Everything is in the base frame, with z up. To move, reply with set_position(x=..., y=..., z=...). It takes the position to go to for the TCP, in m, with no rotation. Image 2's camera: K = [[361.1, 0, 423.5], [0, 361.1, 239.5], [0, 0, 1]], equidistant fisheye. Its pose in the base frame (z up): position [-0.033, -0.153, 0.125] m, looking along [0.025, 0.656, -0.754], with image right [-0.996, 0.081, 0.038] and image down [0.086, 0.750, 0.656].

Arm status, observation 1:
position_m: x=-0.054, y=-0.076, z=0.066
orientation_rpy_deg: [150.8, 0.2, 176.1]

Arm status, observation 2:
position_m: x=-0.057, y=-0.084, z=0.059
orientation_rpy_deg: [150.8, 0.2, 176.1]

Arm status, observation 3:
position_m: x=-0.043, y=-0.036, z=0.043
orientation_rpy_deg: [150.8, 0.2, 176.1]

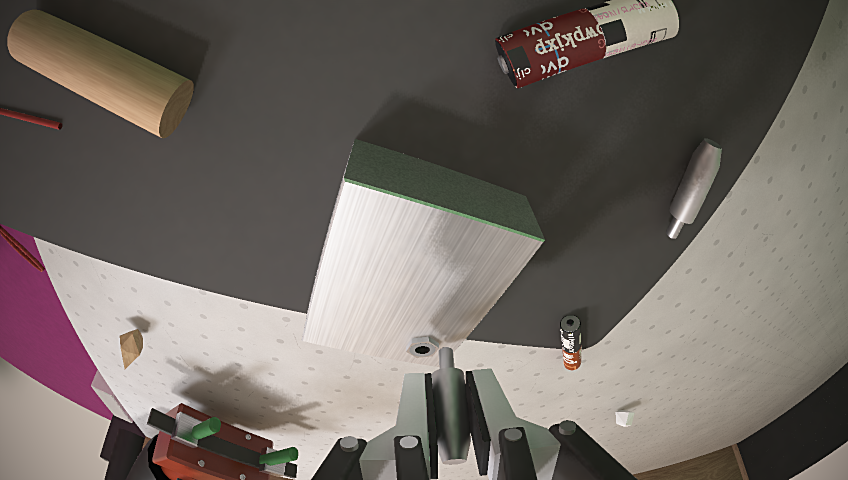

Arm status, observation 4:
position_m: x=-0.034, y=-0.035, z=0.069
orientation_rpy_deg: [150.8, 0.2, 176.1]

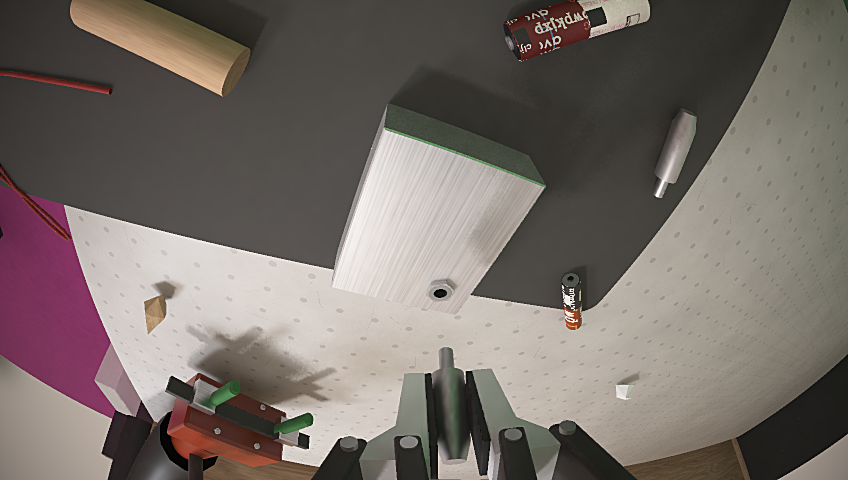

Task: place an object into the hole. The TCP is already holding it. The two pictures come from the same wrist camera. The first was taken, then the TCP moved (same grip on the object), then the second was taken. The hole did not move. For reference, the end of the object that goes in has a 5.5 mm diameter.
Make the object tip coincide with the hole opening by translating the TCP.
set_position(x=-0.034, y=-0.035, z=0.041)

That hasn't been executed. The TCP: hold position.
set_position(x=-0.034, y=-0.035, z=0.069)

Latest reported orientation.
[150.8, 0.2, 176.1]
